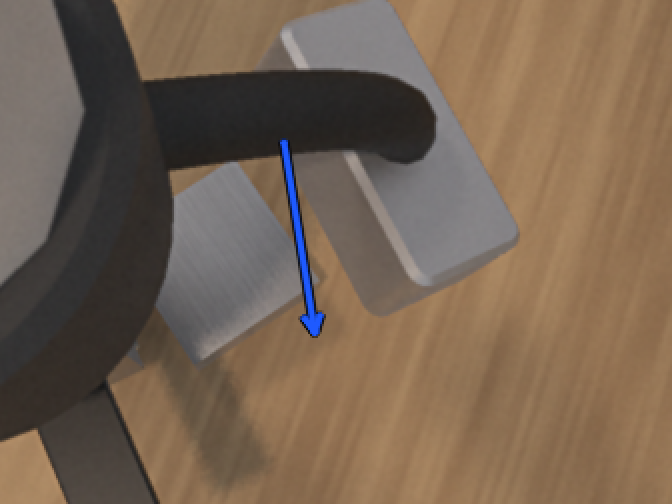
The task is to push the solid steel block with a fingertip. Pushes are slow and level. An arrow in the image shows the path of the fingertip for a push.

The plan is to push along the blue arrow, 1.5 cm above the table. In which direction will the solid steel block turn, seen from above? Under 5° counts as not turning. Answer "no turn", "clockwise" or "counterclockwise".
clockwise

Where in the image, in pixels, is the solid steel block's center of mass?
(216, 265)

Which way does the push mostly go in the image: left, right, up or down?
down

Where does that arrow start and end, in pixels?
From (283, 142) to (314, 332)
